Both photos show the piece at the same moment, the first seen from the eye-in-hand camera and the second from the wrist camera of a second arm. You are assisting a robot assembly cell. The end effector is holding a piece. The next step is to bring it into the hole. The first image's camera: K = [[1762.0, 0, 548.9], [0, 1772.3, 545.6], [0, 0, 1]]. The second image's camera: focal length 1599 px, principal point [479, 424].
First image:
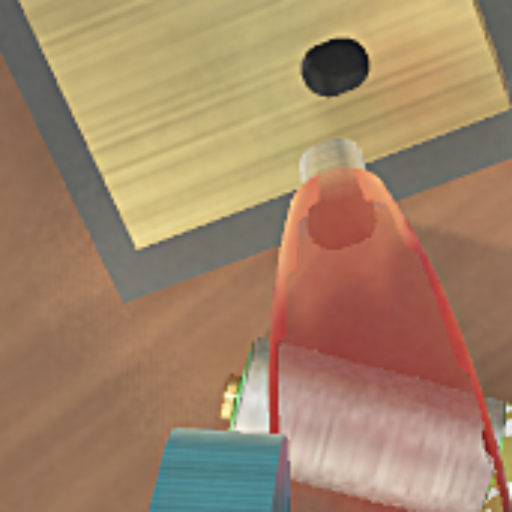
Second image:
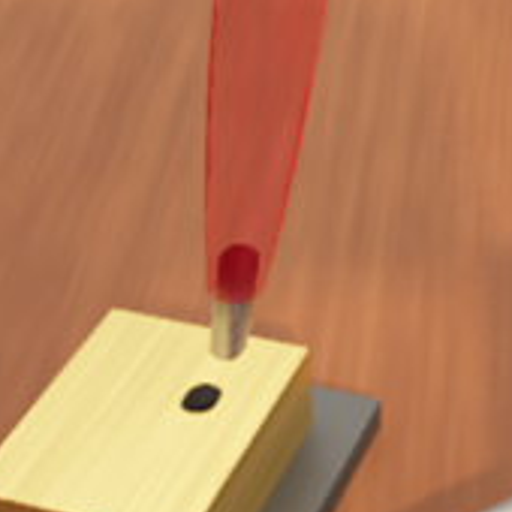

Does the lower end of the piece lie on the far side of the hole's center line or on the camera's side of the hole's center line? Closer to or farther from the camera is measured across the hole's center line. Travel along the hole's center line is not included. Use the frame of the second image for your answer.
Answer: camera's side
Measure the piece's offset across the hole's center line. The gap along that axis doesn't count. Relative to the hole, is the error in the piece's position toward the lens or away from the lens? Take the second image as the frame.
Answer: Toward the lens
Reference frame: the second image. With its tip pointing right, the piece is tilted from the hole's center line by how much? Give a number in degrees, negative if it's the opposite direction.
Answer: -10
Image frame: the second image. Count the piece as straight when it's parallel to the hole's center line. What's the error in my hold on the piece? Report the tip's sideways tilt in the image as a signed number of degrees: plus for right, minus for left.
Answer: -10°
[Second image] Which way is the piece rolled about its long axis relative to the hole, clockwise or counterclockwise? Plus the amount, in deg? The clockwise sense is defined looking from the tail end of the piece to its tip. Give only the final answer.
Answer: clockwise, 4 deg
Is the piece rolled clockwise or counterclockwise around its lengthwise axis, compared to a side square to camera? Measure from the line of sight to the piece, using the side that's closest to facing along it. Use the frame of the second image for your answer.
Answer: clockwise
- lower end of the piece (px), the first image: [331, 162]
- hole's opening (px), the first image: [335, 67]
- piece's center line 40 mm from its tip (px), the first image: [385, 470]
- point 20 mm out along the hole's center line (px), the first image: [316, 129]
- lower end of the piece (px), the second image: [228, 348]
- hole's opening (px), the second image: [201, 398]
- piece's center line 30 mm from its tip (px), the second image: [263, 58]
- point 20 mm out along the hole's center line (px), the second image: [178, 225]
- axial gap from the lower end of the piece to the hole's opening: 8.4 mm
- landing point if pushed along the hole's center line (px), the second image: [235, 417]
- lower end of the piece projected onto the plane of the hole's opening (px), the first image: [338, 134]
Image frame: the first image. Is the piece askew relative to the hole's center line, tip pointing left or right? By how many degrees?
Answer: left, 7 deg
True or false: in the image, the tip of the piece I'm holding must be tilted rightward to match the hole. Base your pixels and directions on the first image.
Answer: True
